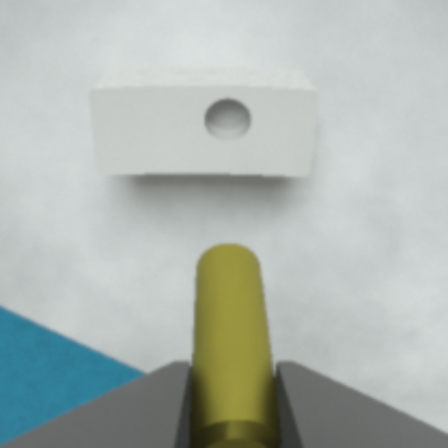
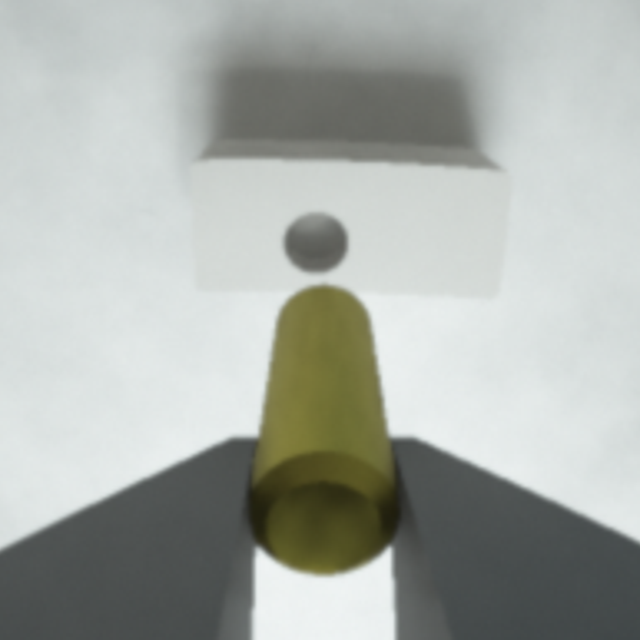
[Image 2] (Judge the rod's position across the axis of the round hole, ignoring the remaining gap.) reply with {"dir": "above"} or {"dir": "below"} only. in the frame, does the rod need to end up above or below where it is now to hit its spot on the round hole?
{"dir": "below"}
